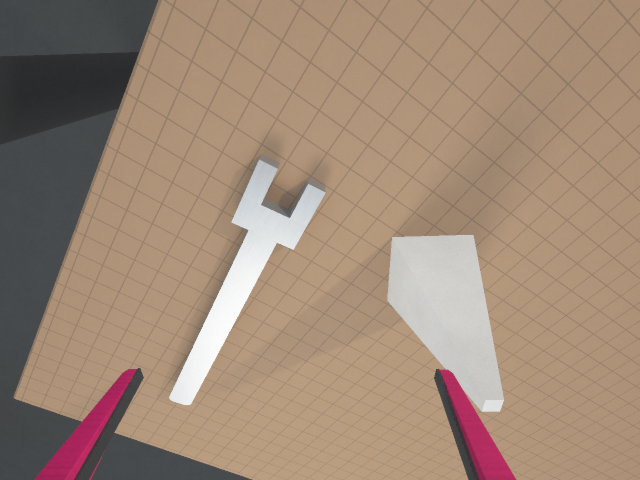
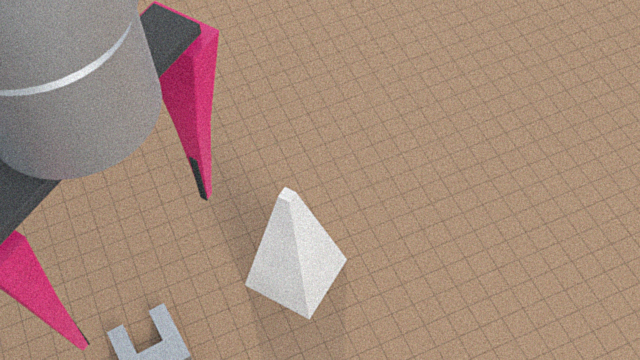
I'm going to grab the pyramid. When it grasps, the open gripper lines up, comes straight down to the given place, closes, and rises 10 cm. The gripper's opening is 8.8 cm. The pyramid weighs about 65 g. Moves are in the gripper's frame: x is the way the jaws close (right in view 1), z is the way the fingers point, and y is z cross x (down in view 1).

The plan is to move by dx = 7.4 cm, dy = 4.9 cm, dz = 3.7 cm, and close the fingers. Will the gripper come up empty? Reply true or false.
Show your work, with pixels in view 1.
Open fingertips: [365, 378] and [556, 379]
Their height above the table: 6.3 cm
Way in: clear.
Between the pads: nothing. They close 0.7 cm to the side of it.
Answer: true

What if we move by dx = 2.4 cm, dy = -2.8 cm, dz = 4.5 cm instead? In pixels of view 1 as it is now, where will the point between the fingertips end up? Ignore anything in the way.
[359, 221]

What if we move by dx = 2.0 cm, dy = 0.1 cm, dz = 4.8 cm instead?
[346, 280]
